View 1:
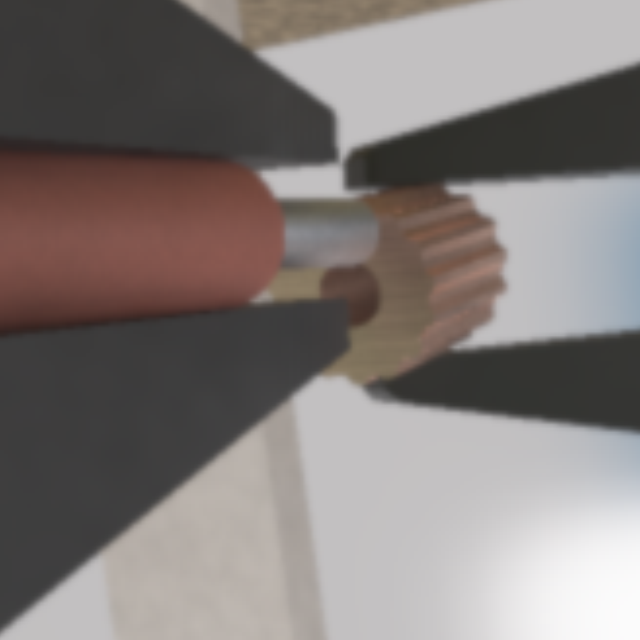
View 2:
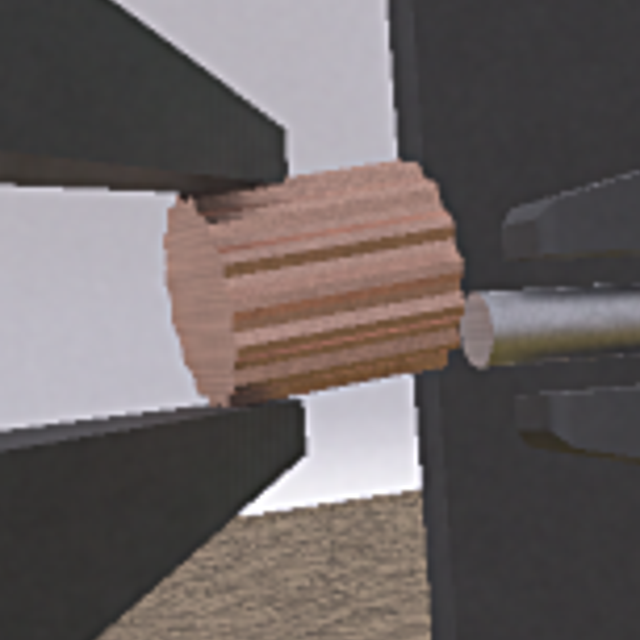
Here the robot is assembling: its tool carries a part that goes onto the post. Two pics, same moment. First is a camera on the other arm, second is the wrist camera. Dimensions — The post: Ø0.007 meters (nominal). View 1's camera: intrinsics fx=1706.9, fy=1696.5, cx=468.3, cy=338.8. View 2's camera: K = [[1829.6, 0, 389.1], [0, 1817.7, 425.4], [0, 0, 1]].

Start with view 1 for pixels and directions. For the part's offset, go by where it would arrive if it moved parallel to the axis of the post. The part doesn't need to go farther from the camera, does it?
No, it doesn't.
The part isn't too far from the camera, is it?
Yes, it is.
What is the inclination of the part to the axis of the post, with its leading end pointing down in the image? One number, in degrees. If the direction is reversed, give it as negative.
7
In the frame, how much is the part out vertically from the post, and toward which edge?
6 mm, toward the bottom edge
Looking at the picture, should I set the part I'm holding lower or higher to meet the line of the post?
higher
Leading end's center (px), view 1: (349,294)
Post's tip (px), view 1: (348,231)
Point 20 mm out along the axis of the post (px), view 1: (430,229)
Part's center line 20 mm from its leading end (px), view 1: (424,266)
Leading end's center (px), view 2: (417,264)
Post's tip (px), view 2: (476,330)
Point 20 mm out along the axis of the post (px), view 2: (272,343)
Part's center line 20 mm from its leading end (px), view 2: (213,301)
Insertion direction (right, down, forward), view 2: [0.92, -0.08, 0.39]
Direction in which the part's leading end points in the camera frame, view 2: [0.91, -0.19, 0.36]
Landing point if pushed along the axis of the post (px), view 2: (459,262)
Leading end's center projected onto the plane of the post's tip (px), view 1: (330,295)
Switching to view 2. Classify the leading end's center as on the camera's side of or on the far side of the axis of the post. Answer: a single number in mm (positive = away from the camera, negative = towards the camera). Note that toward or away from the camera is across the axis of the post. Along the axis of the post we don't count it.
3
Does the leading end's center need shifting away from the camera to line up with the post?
No
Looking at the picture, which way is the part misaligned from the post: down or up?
Up
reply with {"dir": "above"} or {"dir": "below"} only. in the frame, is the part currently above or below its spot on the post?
{"dir": "above"}
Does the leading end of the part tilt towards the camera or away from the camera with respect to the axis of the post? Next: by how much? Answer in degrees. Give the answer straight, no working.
Towards, 1°
